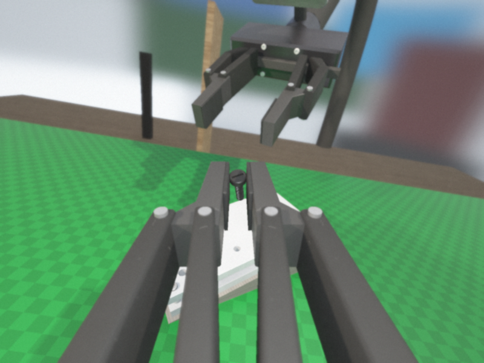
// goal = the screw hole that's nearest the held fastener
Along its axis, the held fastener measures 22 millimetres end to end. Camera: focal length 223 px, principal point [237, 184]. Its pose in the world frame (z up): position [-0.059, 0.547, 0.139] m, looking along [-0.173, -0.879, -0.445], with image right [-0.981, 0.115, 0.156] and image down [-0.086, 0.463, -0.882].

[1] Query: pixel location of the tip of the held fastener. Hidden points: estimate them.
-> [240, 197]
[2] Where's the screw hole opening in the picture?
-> [237, 248]
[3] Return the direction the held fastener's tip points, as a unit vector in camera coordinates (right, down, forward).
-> [0.07, 0.57, 0.82]
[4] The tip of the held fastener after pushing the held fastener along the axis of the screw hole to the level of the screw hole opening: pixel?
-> [241, 244]
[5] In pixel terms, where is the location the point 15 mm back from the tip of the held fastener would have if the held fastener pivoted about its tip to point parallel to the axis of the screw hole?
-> [239, 176]
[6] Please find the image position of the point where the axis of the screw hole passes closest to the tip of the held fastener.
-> [235, 201]
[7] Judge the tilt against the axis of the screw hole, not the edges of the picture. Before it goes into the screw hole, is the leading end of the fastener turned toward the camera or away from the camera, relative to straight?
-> away
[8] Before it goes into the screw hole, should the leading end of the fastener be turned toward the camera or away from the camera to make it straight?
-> toward
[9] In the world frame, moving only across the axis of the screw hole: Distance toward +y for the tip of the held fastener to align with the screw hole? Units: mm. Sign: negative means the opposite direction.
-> 3.4
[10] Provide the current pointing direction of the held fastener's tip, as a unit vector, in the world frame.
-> [-0.26, -0.44, -0.86]
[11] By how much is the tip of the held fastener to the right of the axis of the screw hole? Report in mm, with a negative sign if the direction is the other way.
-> 2.9
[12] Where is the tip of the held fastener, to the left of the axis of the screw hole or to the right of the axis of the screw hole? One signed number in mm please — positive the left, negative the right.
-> -2.9
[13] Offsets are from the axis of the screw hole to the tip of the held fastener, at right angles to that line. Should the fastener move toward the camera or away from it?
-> toward
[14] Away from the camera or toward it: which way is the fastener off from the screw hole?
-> away
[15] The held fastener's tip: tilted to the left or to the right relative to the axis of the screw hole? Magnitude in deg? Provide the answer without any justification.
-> 3° right
